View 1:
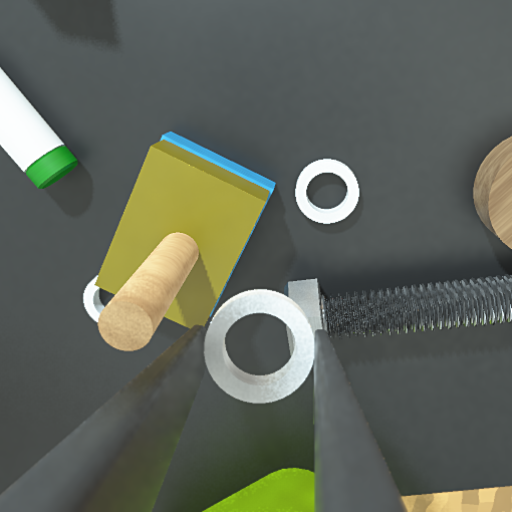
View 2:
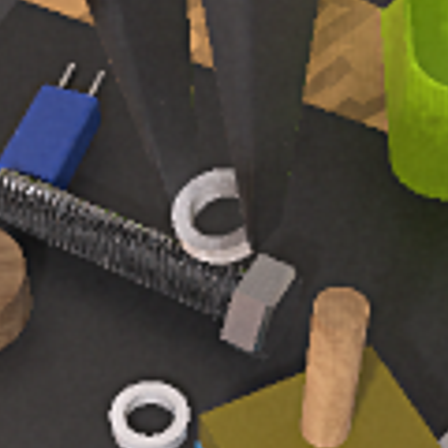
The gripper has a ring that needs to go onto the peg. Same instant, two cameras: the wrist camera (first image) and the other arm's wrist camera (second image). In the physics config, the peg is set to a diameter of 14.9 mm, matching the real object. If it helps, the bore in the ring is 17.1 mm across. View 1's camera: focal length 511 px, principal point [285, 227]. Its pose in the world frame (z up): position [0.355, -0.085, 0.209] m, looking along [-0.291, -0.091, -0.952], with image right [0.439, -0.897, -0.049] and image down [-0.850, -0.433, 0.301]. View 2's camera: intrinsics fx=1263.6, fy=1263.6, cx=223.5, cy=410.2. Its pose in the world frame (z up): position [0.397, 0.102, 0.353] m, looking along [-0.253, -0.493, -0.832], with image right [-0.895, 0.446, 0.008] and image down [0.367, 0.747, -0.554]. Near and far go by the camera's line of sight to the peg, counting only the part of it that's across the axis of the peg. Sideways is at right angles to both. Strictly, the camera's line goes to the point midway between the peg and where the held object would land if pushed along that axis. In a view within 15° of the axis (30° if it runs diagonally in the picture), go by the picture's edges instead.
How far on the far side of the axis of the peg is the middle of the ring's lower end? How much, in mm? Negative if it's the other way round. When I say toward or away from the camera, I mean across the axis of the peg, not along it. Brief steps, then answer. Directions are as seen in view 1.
View 1: leading end at [260, 341], peg at [125, 326]
View 2: leading end at [224, 222], peg at [341, 308]
Let g be the gap along the axis, d the offset away from view 1's camera, and s the offset to the right in view 1
s ≈ 32.7 mm
In view 1 it looks -14.1 mm out along the axis: 0.57 g + 0.81 d - 0.16 s = -14.1
In view 2 it looks -34.2 mm across the axis (right is positive): 0.8 d - 0.6 s = -34.2
Solving: g = 10.3 mm, d = -18.2 mm
Answer: -18.2
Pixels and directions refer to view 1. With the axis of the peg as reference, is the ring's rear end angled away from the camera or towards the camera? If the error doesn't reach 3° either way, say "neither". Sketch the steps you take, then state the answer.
If it were straight, the ring would be seen about 31° from end-on
It's seen about 17° from end-on
Its rear end leans 31 - 17 = 14° towards the camera, so its leading end points away from the camera
Answer: Towards
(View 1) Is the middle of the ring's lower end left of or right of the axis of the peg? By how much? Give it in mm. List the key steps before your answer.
Leading end at [260, 341], peg at [125, 326]
Gap along the axis ≈ 10.7 mm
Pushed straight on, it lands at [264, 320]
Its miss has a component of 123.7 px right
Scale that way ≈ 3.78 px/mm
Offset = 123.7 / 3.78 = 32.7 mm
Answer: Right, 32.7 mm
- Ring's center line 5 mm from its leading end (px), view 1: [259, 347]
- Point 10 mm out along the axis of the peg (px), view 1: [111, 346]
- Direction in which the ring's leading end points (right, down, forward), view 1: [-0.03, -0.07, 1.00]
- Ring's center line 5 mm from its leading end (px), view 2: [220, 212]
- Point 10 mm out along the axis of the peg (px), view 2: [344, 284]
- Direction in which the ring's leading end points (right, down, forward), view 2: [0.19, 0.42, 0.89]
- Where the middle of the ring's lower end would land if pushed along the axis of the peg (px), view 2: [223, 249]
